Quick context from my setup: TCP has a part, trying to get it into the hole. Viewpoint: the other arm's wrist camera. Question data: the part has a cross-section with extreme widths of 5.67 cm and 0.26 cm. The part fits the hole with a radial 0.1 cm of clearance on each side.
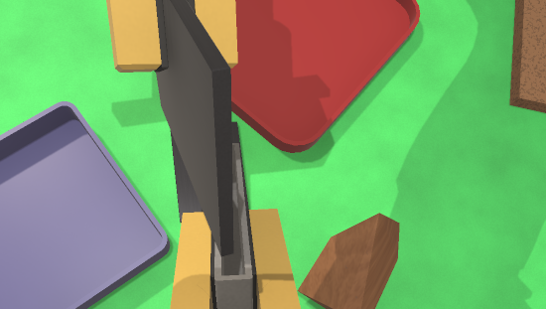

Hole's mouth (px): (229,196)
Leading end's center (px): (191,168)
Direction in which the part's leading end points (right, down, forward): [-0.02, 0.65, 0.76]
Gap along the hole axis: 7.6 mm
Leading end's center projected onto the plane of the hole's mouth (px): (194,195)
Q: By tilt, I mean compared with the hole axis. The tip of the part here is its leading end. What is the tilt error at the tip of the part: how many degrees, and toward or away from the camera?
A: 12° away from the camera
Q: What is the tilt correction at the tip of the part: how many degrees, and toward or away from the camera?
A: 12° toward the camera
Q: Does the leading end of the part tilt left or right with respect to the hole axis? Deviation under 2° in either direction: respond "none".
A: none
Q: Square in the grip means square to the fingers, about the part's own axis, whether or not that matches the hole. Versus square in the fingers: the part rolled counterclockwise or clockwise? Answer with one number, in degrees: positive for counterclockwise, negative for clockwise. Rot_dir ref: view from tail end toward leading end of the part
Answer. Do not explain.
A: 2
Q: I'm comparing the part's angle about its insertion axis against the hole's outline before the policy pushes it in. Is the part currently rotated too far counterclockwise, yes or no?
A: Yes.
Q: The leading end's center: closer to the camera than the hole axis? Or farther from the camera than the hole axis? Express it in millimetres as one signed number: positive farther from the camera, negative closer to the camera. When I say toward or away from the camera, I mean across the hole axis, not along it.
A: 1.5
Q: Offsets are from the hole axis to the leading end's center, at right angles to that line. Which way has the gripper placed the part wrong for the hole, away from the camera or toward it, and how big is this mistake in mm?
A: Away from the camera, 1.5 mm.
